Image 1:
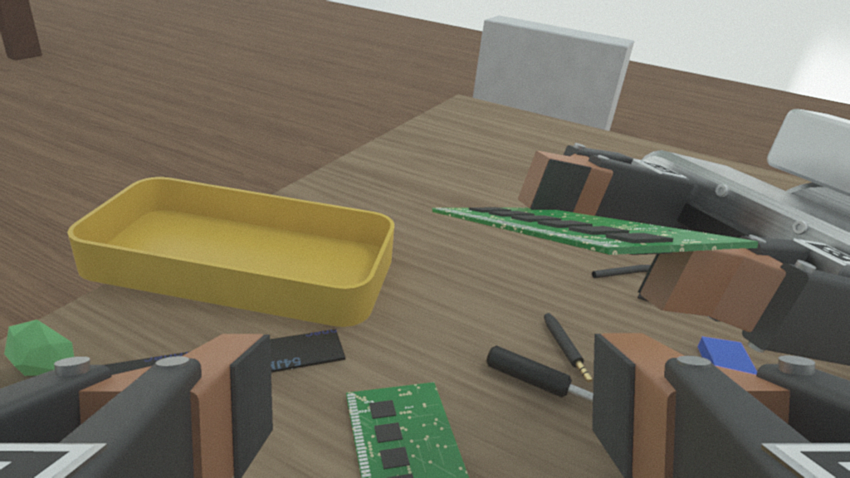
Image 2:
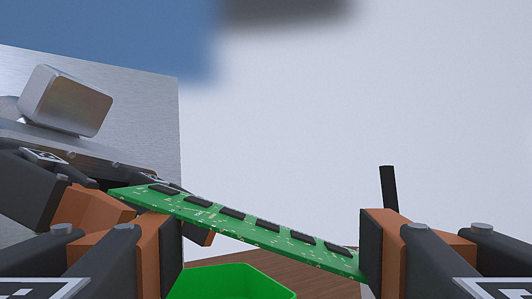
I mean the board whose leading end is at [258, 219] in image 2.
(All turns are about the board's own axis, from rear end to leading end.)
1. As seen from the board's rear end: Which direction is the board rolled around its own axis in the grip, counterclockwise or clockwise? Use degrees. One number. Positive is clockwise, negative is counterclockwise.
19
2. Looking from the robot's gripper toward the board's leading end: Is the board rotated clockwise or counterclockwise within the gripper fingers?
clockwise
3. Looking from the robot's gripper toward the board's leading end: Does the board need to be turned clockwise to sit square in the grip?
no
